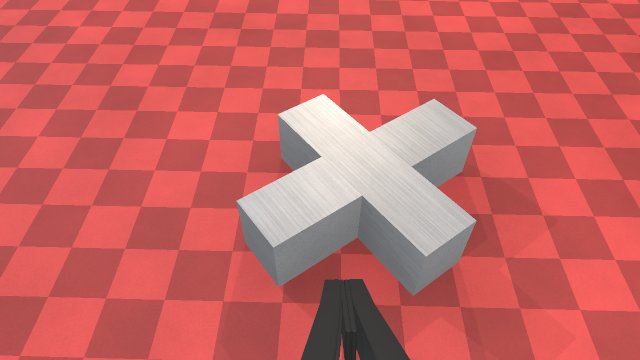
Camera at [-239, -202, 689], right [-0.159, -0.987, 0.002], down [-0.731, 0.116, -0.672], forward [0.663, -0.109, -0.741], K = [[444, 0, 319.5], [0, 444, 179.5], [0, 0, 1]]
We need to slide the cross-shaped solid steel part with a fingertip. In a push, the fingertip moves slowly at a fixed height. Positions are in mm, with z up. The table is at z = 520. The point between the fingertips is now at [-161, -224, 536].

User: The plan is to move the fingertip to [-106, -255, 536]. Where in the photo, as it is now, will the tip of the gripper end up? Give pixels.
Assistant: [386, 179]

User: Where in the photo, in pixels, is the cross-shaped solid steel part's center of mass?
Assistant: [363, 184]

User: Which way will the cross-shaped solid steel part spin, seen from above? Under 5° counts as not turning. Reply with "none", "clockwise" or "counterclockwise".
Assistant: counterclockwise
